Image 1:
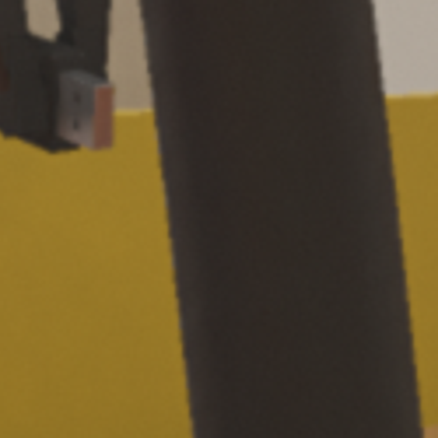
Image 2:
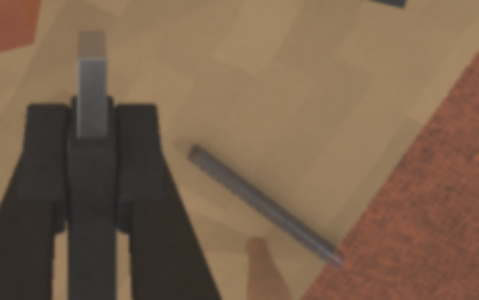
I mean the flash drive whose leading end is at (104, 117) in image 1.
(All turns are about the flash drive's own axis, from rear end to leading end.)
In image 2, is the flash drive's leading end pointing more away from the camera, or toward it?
toward
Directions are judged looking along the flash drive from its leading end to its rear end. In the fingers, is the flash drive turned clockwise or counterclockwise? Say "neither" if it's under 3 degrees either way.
neither
